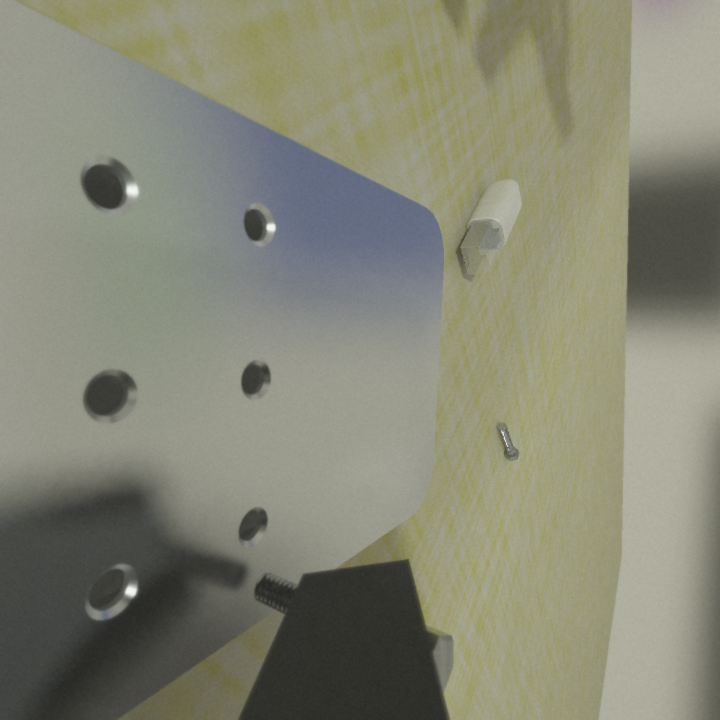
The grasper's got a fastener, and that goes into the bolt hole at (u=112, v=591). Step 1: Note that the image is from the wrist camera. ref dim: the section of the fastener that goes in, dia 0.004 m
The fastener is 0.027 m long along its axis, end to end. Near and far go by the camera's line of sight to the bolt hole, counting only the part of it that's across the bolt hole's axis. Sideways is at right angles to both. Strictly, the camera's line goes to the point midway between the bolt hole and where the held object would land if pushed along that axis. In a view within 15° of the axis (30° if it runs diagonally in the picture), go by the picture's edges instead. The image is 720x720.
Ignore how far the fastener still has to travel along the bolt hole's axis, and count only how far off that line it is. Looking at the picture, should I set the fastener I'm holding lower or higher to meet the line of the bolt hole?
lower
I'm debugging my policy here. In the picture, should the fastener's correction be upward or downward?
Downward
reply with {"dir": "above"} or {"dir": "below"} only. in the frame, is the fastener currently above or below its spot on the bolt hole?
{"dir": "above"}
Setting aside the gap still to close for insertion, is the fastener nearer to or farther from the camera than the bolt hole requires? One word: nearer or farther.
farther
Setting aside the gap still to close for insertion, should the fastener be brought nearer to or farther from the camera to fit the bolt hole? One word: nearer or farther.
nearer
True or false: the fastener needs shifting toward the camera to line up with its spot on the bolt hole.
True
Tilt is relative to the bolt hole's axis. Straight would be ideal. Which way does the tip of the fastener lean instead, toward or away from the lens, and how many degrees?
Away from the lens, 2°
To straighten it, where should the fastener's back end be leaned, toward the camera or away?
It should be leaned away from the camera.
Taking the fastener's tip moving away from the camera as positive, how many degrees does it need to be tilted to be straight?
-2°
